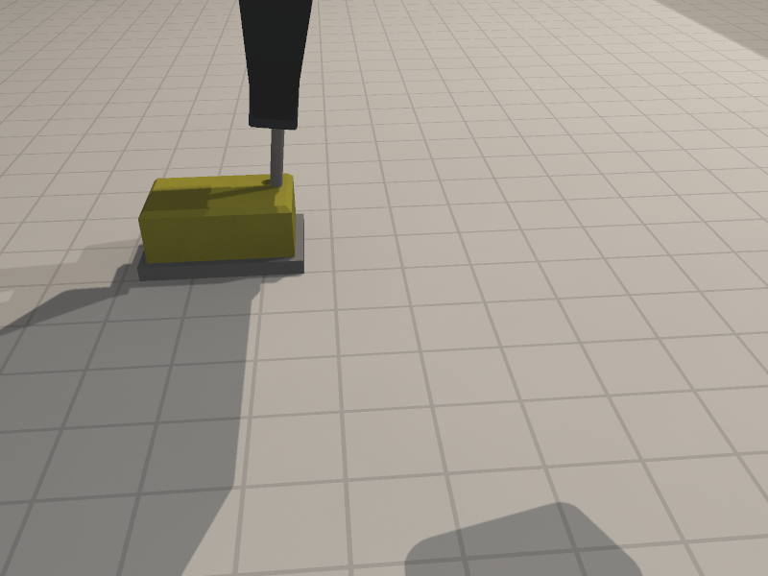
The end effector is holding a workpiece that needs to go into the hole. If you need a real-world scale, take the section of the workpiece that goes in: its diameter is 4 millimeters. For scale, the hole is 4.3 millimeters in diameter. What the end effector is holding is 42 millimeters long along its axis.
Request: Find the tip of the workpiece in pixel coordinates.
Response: (276, 184)
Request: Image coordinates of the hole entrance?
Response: (267, 182)
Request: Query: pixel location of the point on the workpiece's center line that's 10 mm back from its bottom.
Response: (277, 156)
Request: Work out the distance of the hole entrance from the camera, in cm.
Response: 24.5 cm
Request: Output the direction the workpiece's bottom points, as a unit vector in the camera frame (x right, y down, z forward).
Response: [-0.11, 0.81, 0.58]
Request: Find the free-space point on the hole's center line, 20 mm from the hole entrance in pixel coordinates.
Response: (262, 123)
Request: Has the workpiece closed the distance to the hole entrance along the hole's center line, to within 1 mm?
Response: yes
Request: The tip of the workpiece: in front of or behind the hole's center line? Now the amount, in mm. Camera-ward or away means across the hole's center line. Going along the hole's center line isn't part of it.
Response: 3.1 mm in front
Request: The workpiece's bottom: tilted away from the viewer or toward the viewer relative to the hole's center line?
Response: away
